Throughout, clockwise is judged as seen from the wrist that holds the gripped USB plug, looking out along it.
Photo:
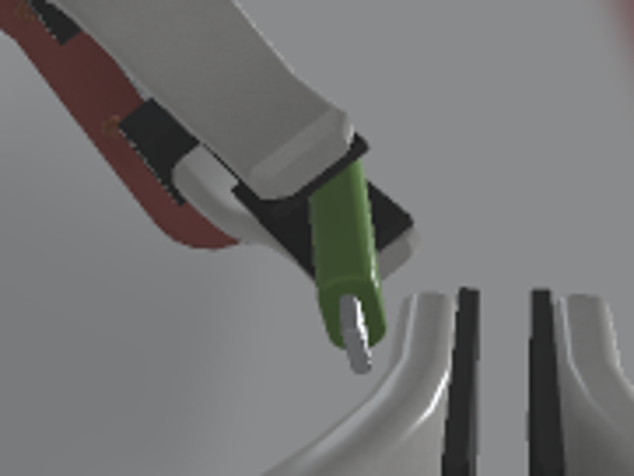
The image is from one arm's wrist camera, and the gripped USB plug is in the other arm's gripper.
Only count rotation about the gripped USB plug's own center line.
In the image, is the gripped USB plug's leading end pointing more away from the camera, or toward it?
Toward
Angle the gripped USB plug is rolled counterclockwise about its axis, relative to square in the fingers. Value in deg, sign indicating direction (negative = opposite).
15
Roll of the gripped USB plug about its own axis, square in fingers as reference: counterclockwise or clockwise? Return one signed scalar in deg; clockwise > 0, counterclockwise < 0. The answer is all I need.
-15
